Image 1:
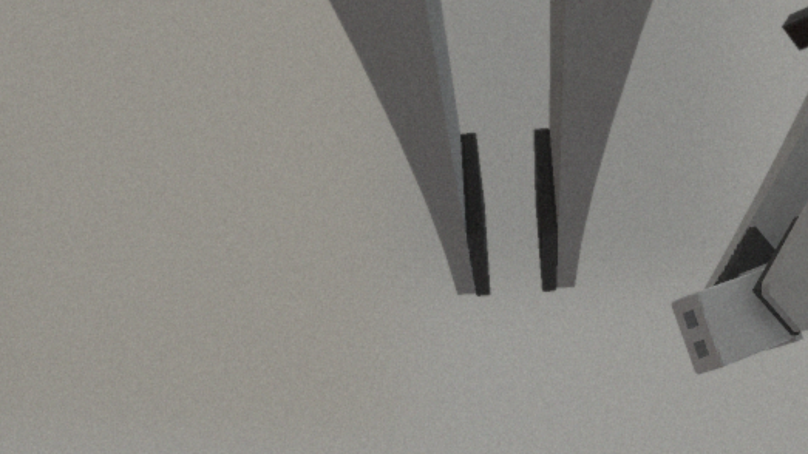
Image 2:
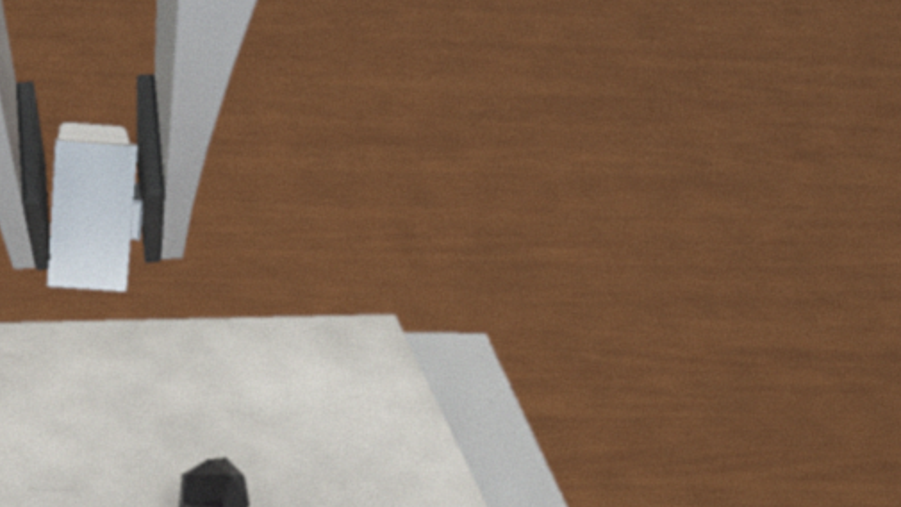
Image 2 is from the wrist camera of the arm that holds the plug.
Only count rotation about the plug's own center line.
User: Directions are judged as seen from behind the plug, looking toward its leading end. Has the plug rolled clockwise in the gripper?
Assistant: yes

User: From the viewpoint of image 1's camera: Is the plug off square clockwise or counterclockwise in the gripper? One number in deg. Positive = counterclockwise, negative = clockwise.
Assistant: 8
